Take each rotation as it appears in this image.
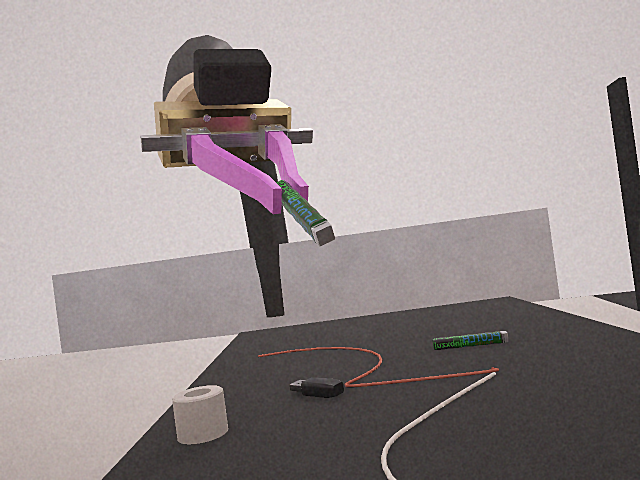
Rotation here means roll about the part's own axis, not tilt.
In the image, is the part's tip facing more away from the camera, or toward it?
Toward

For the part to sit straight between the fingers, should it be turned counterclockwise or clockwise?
Clockwise
